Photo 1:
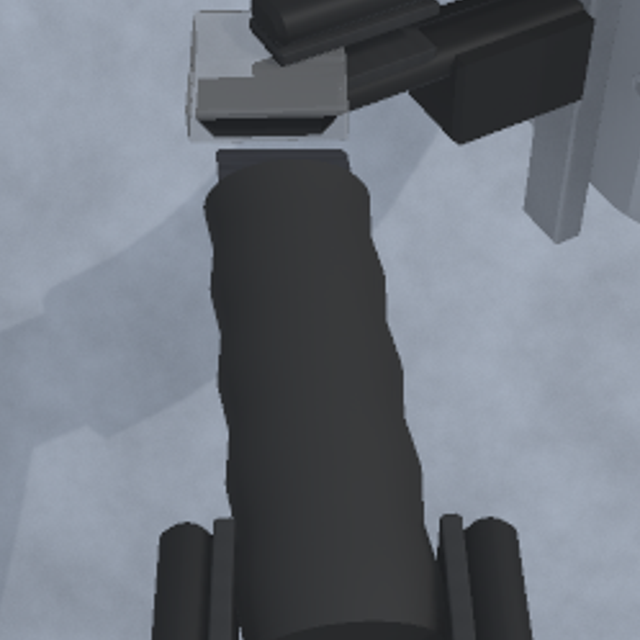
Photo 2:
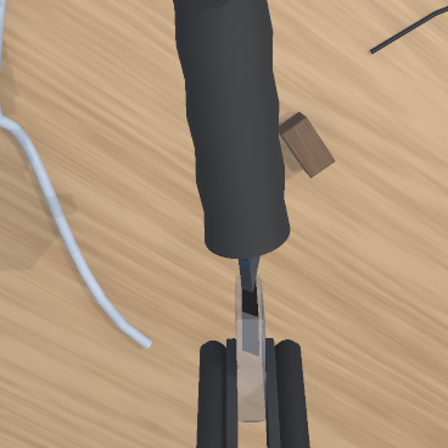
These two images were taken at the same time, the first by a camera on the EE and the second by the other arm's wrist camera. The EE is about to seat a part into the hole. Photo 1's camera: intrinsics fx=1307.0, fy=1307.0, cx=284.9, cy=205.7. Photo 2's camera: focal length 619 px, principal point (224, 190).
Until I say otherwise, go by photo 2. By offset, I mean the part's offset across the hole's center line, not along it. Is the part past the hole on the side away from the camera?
No
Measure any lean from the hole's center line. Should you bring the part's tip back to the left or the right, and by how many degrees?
The left, 5°
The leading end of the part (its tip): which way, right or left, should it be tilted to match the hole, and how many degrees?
Left, 5°
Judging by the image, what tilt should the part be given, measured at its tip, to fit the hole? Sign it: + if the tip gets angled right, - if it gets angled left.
-5°
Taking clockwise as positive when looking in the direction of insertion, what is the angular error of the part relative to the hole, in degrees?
8°
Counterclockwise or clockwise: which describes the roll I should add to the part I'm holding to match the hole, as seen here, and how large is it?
Counterclockwise, 8°.
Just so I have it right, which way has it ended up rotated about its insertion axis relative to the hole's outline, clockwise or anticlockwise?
Clockwise
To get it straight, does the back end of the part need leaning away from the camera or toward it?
Away from the camera
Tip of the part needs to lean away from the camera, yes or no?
No
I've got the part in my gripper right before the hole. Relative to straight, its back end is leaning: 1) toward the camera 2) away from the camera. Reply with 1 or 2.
1
